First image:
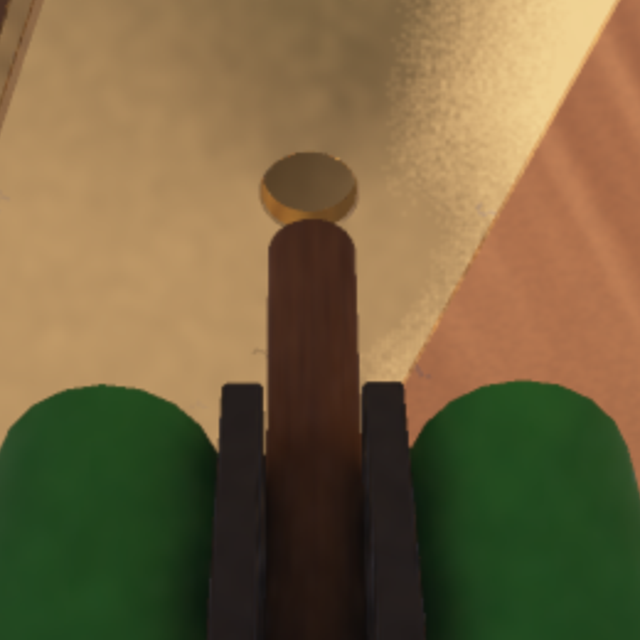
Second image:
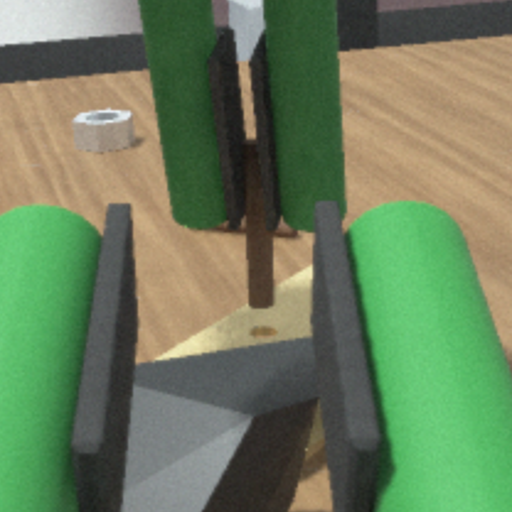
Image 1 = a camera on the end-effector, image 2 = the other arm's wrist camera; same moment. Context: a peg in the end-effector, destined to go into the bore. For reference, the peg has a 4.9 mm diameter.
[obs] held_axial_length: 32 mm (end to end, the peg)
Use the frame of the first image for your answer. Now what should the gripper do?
It's lined up and straight, so push it straight in.
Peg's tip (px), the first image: x=311, y=253
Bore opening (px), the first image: x=309, y=193
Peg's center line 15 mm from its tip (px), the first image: x=313, y=441
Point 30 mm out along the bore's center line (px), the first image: x=314, y=570
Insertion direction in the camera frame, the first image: [-0.03, -0.76, 0.65]
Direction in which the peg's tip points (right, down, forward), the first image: [-0.03, -0.77, 0.64]
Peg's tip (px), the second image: x=261, y=304
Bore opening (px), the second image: x=263, y=331
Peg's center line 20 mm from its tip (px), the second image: x=257, y=202
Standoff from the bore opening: 5.8 mm
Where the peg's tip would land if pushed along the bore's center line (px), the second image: x=262, y=332
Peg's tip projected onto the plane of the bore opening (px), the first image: x=311, y=189
